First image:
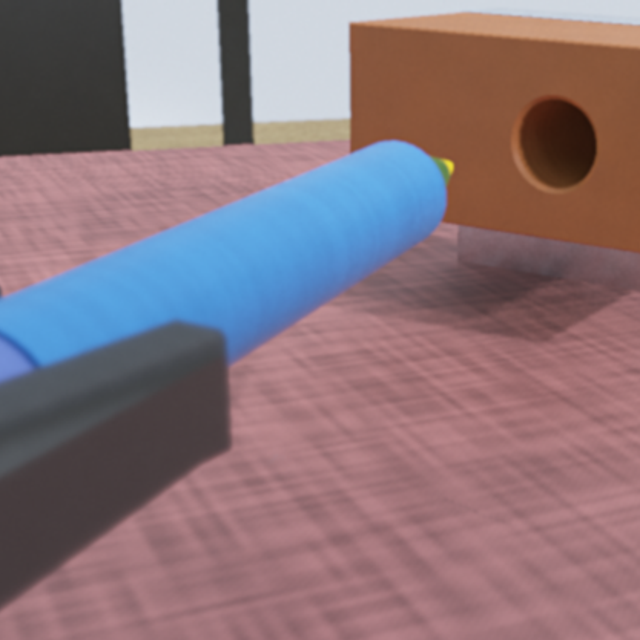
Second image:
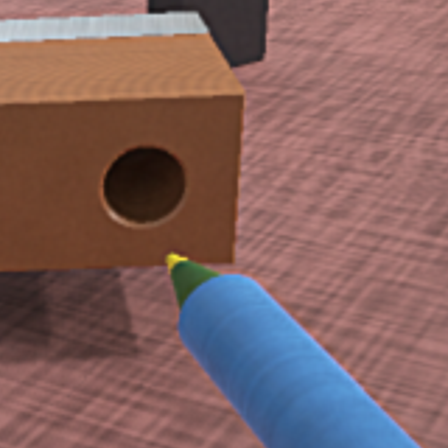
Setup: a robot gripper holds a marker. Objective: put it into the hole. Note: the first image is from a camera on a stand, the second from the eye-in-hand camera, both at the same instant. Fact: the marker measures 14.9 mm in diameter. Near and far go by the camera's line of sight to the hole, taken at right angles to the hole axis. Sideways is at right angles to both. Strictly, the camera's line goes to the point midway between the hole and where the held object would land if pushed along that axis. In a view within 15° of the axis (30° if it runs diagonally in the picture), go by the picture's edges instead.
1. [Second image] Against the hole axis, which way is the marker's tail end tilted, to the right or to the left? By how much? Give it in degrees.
12 degrees right

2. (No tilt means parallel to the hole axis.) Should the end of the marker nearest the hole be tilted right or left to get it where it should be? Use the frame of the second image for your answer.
right

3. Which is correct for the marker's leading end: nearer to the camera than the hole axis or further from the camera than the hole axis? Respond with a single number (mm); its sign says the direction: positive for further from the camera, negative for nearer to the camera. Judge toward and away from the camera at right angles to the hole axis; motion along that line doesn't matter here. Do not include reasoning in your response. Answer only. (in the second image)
-1.4
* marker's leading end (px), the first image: [448, 166]
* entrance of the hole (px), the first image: [554, 144]
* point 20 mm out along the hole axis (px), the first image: [500, 160]
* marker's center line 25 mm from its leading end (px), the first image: [390, 196]
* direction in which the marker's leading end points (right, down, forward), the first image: [0.25, -0.31, 0.92]
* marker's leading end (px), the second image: [170, 258]
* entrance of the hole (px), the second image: [144, 187]
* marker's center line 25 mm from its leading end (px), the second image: [228, 323]
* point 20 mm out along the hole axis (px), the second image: [158, 227]
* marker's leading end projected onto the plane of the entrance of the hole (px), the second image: [144, 180]
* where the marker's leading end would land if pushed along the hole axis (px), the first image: [554, 136]
